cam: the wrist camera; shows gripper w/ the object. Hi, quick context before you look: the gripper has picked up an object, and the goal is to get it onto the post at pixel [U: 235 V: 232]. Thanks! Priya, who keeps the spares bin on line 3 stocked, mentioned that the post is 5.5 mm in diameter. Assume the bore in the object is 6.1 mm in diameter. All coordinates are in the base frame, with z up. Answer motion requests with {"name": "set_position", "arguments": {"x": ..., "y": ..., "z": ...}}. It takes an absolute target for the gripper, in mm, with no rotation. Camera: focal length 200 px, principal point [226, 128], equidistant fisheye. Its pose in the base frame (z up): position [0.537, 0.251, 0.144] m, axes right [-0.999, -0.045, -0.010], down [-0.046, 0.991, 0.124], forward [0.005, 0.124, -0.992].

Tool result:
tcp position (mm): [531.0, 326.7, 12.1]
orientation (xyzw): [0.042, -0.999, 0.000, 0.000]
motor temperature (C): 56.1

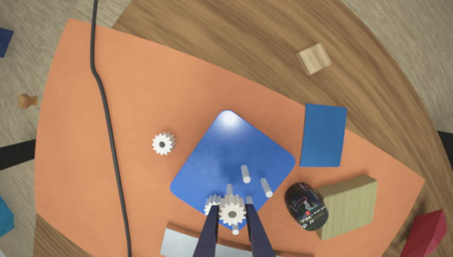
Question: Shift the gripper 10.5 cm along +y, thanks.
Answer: {"name": "set_position", "arguments": {"x": 531.0, "y": 431.7, "z": 12.1}}
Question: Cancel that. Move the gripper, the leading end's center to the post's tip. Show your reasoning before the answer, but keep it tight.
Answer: Now at [531.0, 326.7, 12.1]
Move by [-4.9, 31.0, -5.2]
x: 531.0 - 4.9 = 526.1
y: 326.7 + 31.0 = 357.7
z: 12.1 - 5.2 = 6.9
So: {"name": "set_position", "arguments": {"x": 526.1, "y": 357.7, "z": 6.9}}
